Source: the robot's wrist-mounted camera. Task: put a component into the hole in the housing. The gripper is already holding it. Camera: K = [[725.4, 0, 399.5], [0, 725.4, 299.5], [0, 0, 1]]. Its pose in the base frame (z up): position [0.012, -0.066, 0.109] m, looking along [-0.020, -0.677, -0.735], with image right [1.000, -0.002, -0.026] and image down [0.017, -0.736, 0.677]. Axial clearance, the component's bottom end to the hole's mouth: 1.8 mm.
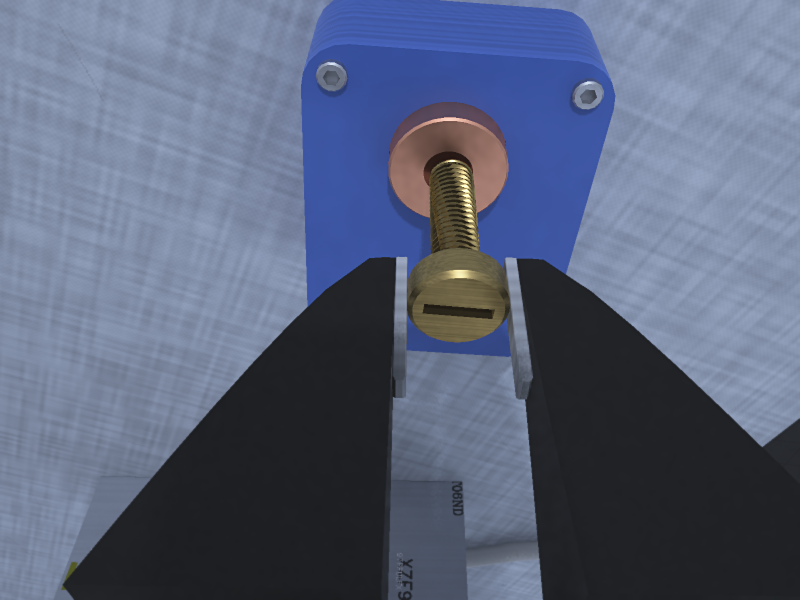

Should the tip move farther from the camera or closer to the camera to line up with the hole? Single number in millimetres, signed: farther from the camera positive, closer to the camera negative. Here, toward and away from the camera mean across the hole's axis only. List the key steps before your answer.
Tip at (451, 176), hole at (448, 173)
Gap along the axis ≈ 1.8 mm
Pushed straight in, it lands at (451, 171)
Its miss has a component of 1.5 px closer to the camera
Scale that way ≈ 4.72 px/mm
Offset = 1.5 / 4.72 = 0.3 mm
Final answer: +0.3
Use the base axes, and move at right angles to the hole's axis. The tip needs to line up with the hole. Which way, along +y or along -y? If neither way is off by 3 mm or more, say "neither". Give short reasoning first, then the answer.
Move right ≈ -0.5 mm, along [1.00, 0.08, 0.00]
Move farther from the camera ≈ 0.3 mm, along [0.08, -1.00, 0.00]
y: -0.5 × 0.08 + 0.3 × -1.0 = -0.3 mm
Final answer: neither
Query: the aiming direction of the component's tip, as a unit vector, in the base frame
[-0.01, 0.04, -1.00]
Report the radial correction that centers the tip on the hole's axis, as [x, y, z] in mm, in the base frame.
[-0.5, -0.4, 0.0]
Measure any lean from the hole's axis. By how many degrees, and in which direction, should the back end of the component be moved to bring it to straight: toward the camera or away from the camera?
3°, toward the camera
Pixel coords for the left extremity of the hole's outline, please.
(423, 174)
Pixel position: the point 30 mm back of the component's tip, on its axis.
(457, 294)
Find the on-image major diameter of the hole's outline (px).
50 px
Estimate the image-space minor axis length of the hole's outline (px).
42 px
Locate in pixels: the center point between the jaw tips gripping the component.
(455, 267)
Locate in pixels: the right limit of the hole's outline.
(473, 171)
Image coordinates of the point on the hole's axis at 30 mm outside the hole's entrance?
(452, 282)
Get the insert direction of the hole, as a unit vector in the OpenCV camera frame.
[0.03, -0.68, 0.74]
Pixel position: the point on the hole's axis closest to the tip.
(448, 178)
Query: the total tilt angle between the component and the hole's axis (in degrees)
3 deg
